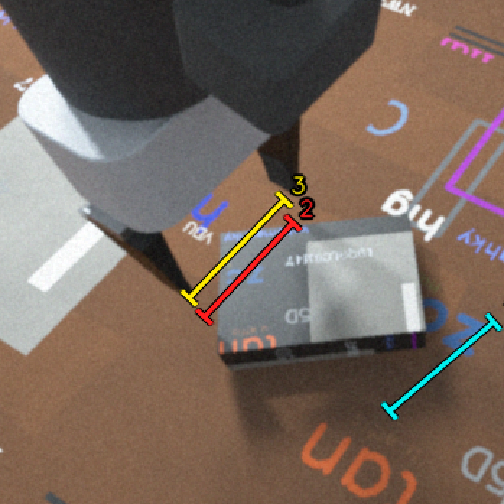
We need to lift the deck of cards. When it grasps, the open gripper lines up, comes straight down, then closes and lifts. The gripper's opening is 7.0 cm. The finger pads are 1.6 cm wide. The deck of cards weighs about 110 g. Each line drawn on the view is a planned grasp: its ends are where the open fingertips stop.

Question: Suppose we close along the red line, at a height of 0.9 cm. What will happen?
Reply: It slips out as the fingers close.
